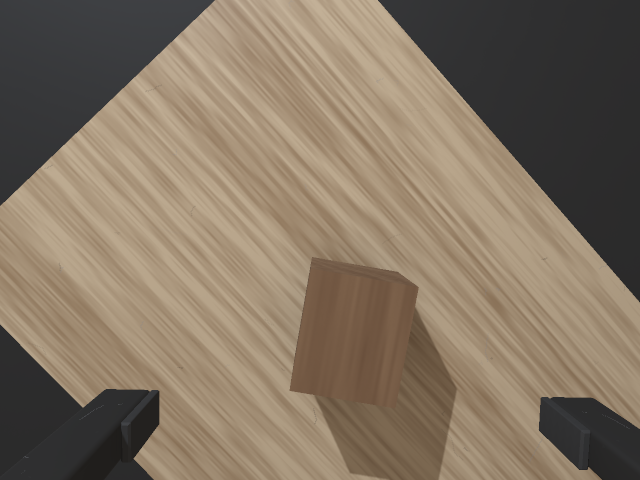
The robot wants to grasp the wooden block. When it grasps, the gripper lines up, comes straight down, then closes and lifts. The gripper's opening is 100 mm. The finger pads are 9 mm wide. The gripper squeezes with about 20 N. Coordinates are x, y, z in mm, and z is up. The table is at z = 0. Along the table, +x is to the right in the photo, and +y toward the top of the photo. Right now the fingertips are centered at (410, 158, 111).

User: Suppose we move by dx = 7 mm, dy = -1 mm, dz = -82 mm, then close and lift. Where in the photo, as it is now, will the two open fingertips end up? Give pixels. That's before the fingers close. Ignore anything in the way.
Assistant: (244, 324) and (457, 328)

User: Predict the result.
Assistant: It's held firmly, and lifts cleanly.
